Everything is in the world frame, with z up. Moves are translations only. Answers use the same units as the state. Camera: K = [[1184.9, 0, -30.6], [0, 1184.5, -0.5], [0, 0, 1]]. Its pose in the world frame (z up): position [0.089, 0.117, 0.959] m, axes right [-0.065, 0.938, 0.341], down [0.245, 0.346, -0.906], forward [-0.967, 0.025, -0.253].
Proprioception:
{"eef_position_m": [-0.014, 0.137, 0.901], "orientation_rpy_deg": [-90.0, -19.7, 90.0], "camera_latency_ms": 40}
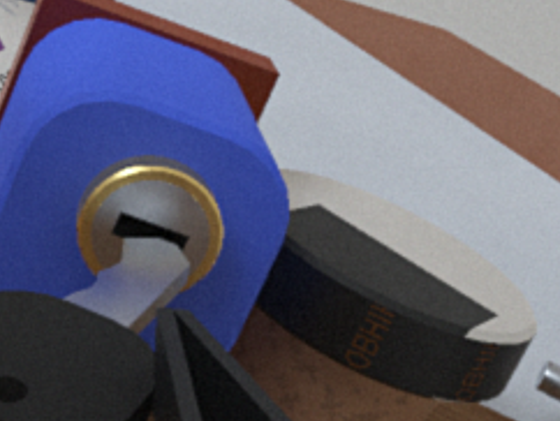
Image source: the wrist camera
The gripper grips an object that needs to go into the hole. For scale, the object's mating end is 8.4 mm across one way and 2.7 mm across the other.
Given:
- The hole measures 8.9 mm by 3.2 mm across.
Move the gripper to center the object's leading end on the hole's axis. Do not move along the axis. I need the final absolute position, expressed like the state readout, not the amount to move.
[-0.014, 0.135, 0.901]
